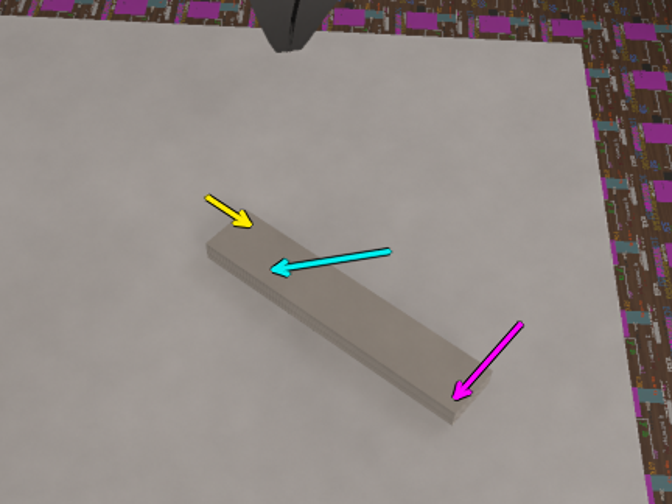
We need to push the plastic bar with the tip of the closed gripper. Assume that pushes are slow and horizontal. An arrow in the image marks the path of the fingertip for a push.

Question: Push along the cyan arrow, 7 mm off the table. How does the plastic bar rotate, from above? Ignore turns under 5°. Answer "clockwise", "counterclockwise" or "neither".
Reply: counterclockwise
